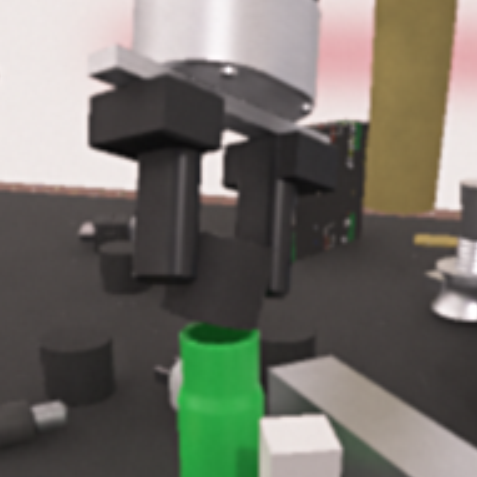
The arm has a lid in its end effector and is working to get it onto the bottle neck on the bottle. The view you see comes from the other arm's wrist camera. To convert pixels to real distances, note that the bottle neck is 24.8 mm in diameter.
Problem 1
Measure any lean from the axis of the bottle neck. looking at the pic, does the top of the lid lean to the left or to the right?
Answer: right
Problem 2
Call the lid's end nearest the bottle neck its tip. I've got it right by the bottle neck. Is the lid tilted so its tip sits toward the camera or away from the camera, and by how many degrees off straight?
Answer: Tip toward the camera, 13°
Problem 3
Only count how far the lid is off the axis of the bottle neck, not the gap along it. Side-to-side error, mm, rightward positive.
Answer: -3.2 mm
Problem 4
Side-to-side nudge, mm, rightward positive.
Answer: 3.2 mm
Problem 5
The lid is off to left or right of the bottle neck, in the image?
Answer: Left
